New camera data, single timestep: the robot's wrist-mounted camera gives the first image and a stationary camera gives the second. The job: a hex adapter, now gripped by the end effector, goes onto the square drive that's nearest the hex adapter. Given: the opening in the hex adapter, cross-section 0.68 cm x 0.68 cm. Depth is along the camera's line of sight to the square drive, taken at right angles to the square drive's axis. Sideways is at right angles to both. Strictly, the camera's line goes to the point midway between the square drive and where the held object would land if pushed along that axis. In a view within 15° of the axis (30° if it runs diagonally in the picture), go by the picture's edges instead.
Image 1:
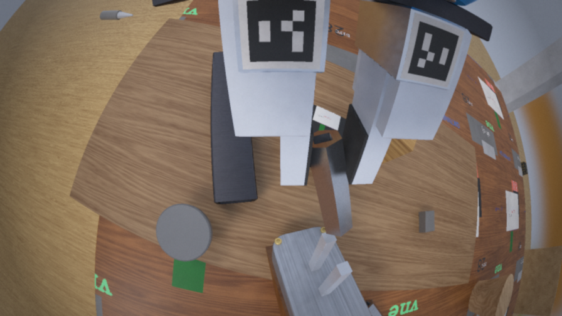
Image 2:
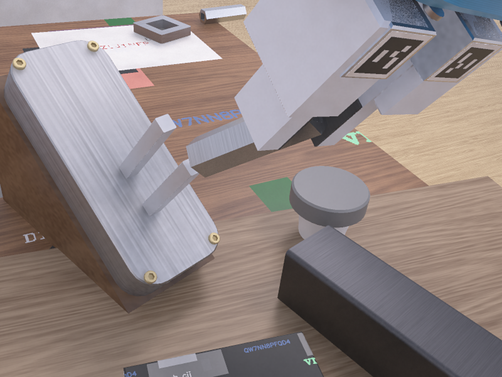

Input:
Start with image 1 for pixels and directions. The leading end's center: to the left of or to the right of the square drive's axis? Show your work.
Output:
Leading end at (338, 225), square drive at (329, 236)
Gap along the axis ≈ 9.6 mm
Pushed straight on, it lands at (333, 235)
Its miss has a component of 2.7 px to the right
Scale that way ≈ 1.87 px/mm
Offset = 2.7 / 1.87 = 1.4 mm
Final answer: Right
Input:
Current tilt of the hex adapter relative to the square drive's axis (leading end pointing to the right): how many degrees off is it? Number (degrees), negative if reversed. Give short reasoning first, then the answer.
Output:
Leading end at (338, 225)
30 mm back along its center line: (330, 177)
If it were straight, that would be at (357, 183)
The difference has a component of 27.4 px to the left
At about 2.49 px/mm, that's 27.4 / 2.49 = 11.0 mm
Its back end leans asin(11.0 / 30) = 22° that way, so its leading end points to the right
Final answer: +22
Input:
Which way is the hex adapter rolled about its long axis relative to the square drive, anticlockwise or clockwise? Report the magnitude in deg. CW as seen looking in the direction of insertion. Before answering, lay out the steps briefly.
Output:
Across its leading end, its midline runs from (325, 228) to (350, 222)
Matched to the square drive, that would run from (326, 230) to (349, 219)
So it's rolled about 16° clockwise
Final answer: 16° clockwise
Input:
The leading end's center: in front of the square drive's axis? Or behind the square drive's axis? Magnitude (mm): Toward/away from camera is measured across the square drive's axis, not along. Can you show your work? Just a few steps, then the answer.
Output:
Image 1: leading end at (338, 225), square drive at (329, 236)
Image 2: leading end at (199, 157), square drive at (193, 165)
Let g be the gap along the axis, d the offset away from image 1's camera, and s the offset to the right in image 1
s ≈ 1.4 mm
In image 1 it looks 7.0 mm out along the axis: 0.55 g + 0.84 d - 0.01 s = 7.0
In image 2 it looks 3.8 mm out along the axis: 0.6 g - 0.71 d - 0.36 s = 3.8
Solving: g = 9.6 mm, d = 2.1 mm
Final answer: 2.1 mm behind
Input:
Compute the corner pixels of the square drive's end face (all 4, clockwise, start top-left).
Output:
(321, 233), (332, 230), (337, 240), (326, 243)
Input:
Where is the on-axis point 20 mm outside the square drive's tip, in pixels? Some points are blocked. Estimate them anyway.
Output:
(339, 214)
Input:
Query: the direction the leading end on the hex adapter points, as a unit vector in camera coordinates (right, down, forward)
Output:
[0.28, 0.84, 0.47]
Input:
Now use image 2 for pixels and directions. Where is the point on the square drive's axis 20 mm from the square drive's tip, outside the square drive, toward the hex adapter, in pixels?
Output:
(217, 140)
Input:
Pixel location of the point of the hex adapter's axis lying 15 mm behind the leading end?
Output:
(232, 144)
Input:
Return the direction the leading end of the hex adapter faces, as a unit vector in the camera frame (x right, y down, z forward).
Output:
[-0.79, 0.26, 0.55]
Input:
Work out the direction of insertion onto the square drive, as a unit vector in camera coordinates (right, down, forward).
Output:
[-0.51, 0.39, 0.77]
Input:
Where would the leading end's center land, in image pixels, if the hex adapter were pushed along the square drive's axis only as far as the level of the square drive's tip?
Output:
(188, 169)
